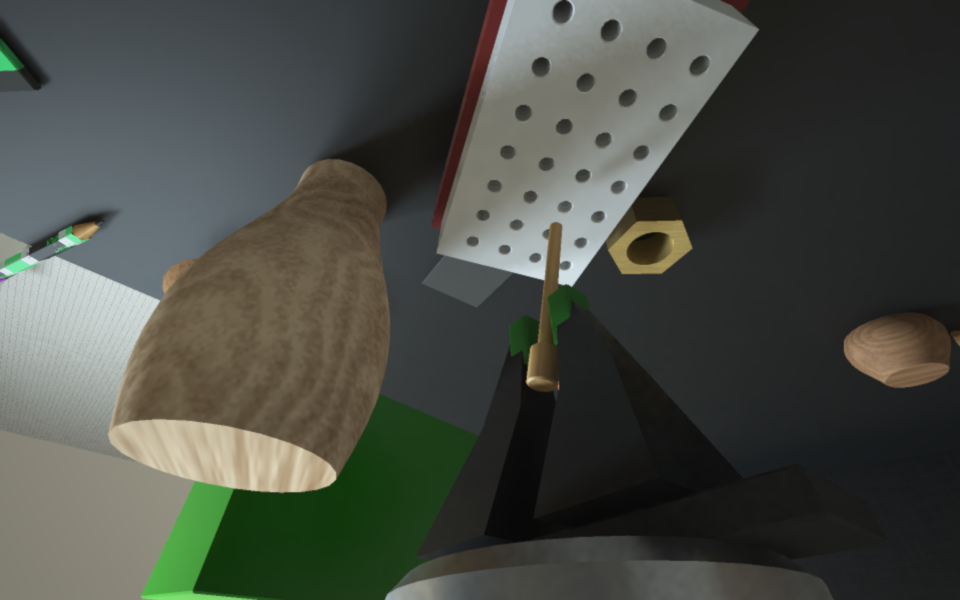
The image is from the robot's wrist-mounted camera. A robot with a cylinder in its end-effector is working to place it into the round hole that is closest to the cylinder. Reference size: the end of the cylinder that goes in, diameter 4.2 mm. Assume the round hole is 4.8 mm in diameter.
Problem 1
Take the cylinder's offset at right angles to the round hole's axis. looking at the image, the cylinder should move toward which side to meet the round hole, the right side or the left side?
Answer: the right side
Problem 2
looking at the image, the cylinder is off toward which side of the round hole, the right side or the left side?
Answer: the left side
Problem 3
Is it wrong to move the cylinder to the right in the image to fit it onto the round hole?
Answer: No
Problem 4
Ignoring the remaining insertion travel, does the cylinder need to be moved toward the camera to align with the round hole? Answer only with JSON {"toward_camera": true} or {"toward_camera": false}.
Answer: {"toward_camera": false}
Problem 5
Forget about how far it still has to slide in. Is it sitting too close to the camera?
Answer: Yes
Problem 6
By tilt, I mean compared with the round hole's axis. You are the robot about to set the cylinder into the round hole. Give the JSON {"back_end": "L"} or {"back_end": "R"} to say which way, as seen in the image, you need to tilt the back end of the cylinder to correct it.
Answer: {"back_end": "R"}
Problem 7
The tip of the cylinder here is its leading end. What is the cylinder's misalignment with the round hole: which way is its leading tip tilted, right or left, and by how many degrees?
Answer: Right, 8 degrees
